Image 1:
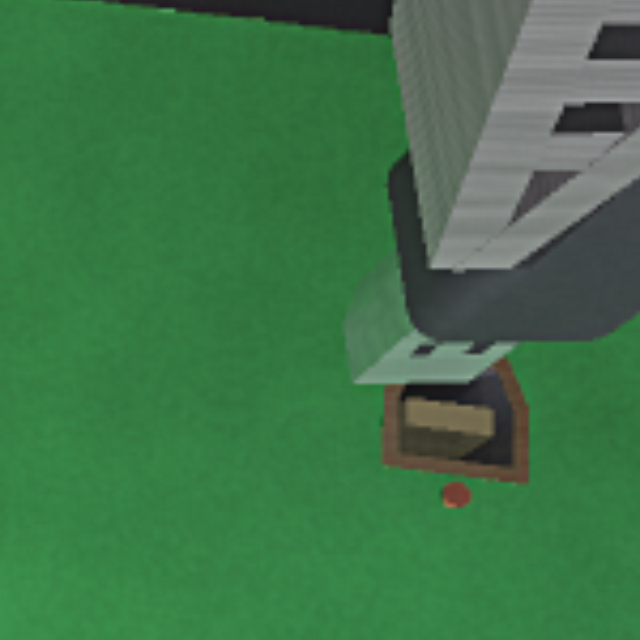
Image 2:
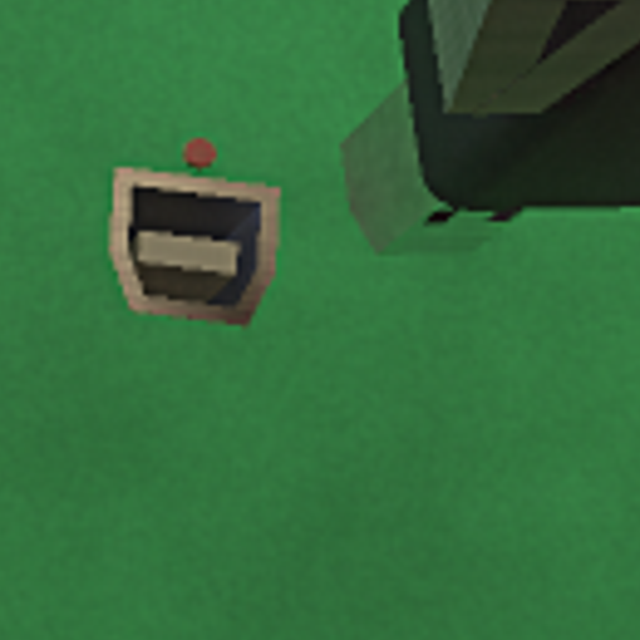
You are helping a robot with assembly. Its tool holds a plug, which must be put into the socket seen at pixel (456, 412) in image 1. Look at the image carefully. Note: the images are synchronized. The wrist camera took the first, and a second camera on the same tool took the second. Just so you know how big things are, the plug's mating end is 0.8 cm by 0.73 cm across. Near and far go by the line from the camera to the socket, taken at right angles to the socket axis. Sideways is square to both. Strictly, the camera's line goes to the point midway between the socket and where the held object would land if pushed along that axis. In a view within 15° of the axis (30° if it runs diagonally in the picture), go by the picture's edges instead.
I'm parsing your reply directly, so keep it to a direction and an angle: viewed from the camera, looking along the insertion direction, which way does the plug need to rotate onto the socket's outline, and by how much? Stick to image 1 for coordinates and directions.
clockwise 10°

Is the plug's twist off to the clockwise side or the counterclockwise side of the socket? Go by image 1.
counterclockwise

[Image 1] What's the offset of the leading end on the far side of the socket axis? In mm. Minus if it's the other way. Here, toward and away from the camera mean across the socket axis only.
-6.2

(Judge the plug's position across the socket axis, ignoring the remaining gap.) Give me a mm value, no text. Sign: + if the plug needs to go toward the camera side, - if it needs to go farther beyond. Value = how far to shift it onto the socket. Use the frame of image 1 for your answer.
-6.2
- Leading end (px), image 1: [400, 335]
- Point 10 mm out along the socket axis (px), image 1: [533, 356]
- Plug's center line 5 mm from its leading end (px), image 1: [438, 302]
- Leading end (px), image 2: [413, 199]
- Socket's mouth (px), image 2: [193, 247]
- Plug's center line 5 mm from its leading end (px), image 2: [456, 161]
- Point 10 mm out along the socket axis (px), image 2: [256, 180]
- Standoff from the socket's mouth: 10.3 mm
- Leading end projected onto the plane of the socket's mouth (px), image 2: [334, 267]
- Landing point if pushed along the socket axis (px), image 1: [332, 395]
